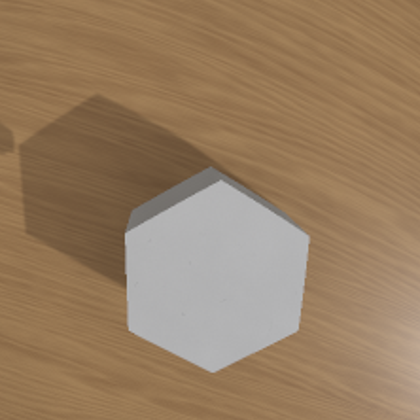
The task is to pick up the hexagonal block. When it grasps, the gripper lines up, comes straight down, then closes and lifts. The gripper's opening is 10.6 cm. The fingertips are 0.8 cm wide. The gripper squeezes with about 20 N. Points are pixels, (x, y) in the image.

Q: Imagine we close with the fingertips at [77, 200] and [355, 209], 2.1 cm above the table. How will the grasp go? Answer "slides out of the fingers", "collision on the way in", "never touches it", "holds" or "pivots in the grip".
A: slides out of the fingers
